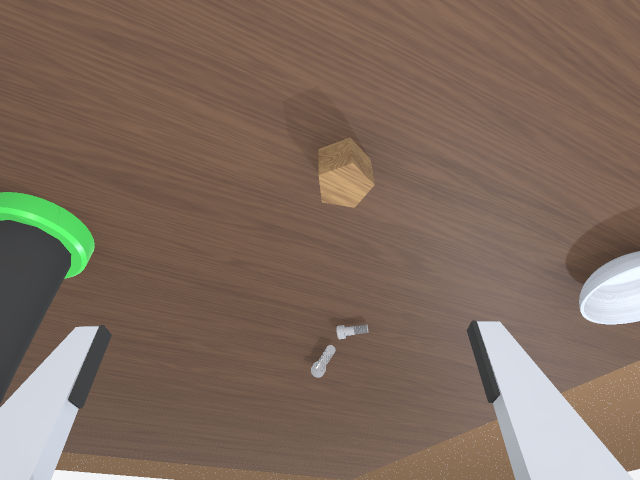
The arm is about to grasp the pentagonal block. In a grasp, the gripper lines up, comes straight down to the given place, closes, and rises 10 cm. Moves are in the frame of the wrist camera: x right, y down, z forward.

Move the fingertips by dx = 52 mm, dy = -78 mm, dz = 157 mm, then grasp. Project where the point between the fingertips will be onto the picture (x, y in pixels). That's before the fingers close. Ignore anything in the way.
(380, 167)

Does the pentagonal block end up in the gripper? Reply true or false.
true

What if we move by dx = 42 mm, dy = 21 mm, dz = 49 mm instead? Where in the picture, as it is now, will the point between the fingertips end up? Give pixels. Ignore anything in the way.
(394, 349)

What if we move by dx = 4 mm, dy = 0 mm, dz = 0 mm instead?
(303, 327)

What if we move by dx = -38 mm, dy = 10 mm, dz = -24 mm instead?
(121, 389)

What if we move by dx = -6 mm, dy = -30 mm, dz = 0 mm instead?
(270, 229)

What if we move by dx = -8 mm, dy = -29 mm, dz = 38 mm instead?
(275, 234)

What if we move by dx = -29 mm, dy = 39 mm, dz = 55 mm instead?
(234, 386)

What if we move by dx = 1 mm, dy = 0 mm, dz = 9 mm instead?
(295, 321)

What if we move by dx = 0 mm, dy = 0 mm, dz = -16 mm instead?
(283, 340)
